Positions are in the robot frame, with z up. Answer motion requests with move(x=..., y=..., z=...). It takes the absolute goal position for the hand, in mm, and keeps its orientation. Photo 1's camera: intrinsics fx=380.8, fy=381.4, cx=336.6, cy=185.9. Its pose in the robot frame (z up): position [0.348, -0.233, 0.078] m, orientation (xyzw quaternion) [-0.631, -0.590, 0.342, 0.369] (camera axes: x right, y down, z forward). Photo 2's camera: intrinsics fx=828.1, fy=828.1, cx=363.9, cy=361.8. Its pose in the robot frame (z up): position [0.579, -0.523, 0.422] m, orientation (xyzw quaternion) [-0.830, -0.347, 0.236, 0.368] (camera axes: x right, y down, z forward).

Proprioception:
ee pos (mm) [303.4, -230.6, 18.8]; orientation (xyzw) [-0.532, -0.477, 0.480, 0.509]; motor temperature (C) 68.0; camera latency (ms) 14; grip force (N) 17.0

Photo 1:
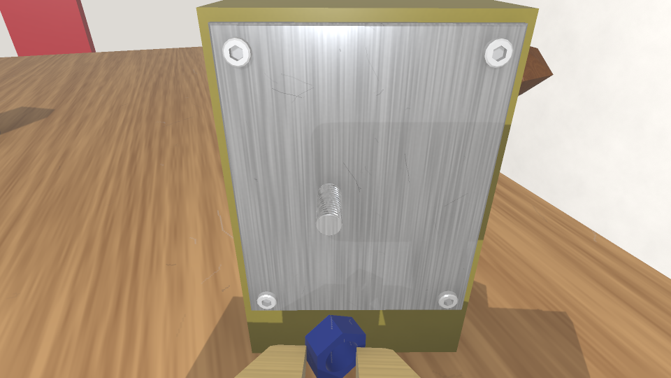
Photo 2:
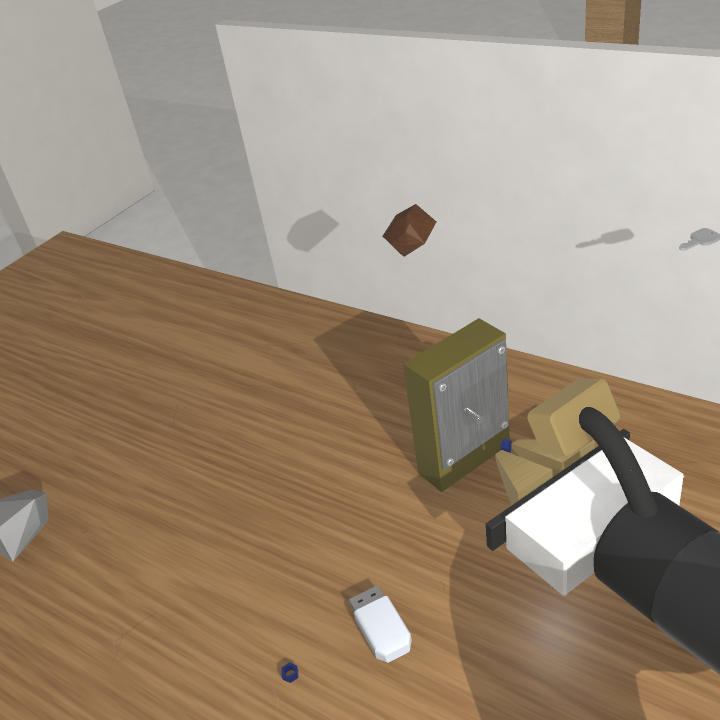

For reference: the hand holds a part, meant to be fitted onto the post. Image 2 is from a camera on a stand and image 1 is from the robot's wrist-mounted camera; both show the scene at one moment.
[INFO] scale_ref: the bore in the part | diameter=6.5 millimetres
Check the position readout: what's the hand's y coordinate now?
-230.6 mm
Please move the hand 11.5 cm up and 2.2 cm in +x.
move(x=325.4, y=-230.6, z=133.8)
